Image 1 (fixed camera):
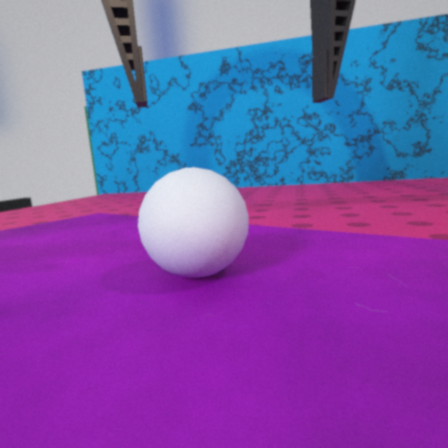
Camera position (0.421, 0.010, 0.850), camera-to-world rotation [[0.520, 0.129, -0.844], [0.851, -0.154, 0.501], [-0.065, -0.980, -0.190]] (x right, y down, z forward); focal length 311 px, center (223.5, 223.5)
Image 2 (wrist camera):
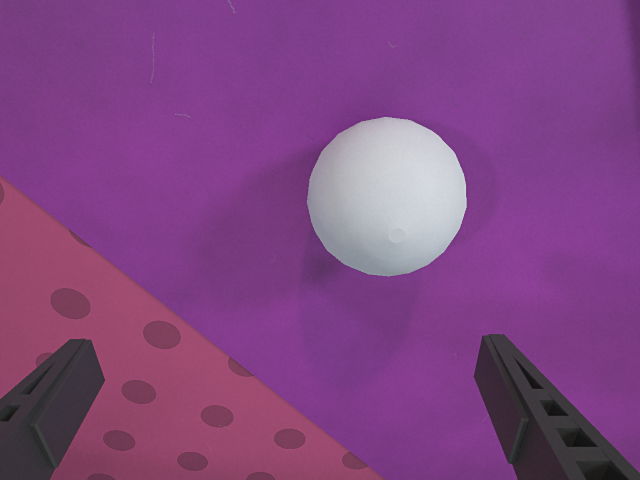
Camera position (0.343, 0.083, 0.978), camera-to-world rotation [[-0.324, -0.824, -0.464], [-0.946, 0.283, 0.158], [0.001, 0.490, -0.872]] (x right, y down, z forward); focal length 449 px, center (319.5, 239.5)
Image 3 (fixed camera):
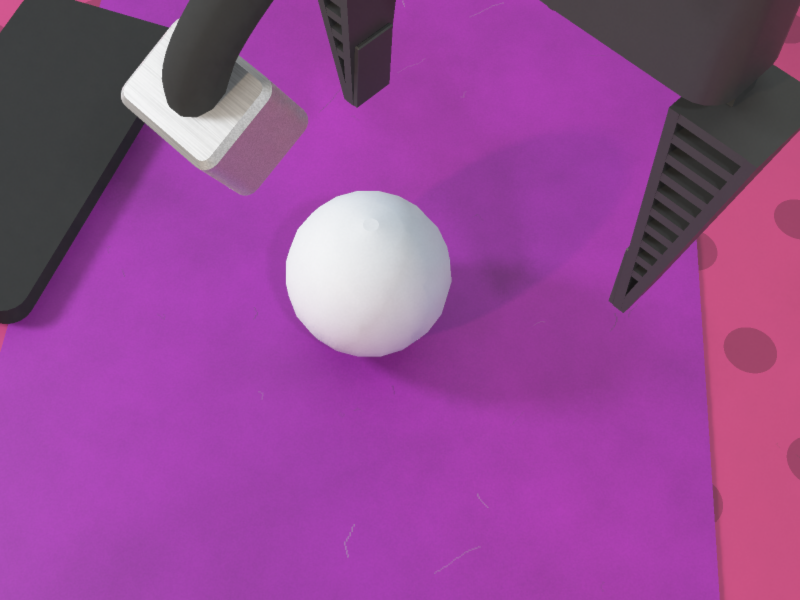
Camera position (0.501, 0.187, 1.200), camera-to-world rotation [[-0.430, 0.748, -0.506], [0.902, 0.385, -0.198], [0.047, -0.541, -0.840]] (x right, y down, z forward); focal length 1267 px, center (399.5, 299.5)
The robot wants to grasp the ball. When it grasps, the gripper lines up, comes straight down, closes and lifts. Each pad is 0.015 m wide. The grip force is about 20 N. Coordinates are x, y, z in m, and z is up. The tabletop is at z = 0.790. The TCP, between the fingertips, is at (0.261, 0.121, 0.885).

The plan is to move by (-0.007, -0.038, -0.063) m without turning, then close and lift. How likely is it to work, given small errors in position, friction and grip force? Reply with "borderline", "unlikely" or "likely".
likely

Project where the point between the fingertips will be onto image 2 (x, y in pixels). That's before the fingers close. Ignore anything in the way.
(392, 231)

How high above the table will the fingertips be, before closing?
0.033 m
